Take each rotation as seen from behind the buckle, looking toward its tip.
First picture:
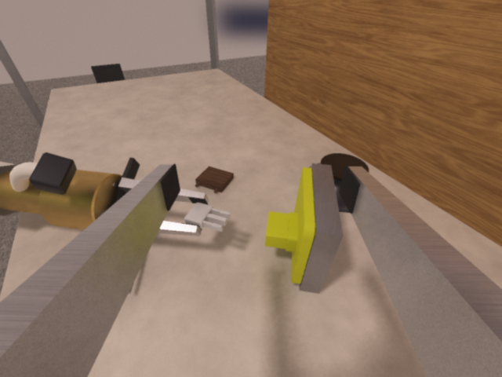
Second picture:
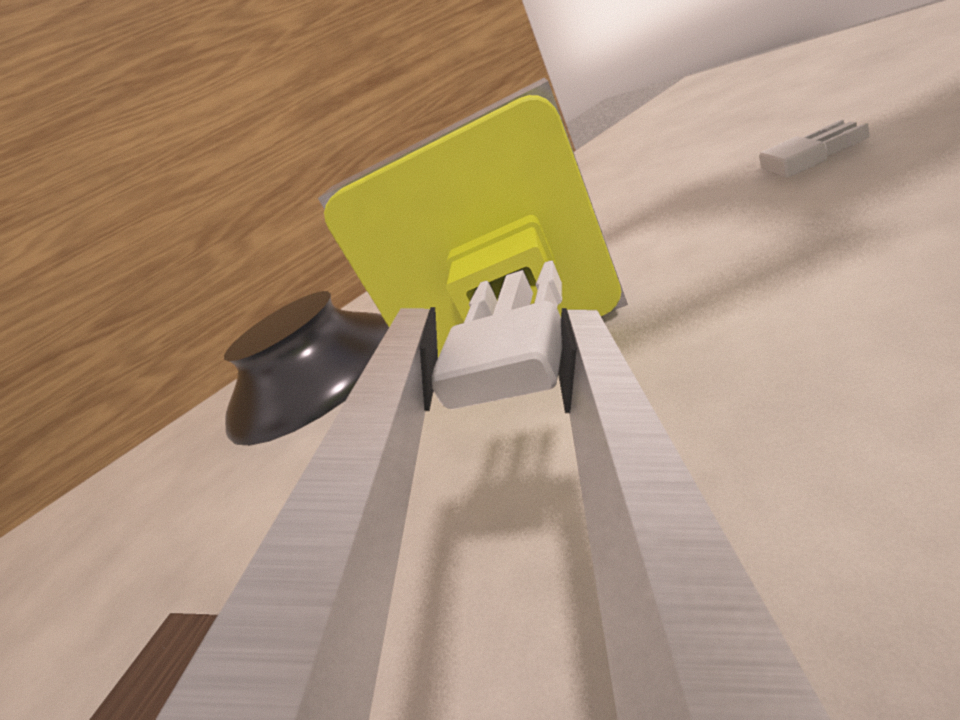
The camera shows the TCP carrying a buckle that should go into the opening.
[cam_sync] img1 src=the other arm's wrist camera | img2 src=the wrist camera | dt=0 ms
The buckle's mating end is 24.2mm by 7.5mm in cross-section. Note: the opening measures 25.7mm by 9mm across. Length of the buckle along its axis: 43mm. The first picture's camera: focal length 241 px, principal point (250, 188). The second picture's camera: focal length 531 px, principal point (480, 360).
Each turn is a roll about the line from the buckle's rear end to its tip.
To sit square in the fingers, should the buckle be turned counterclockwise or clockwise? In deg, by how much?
25° clockwise
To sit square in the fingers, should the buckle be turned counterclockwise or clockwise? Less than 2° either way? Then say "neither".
clockwise
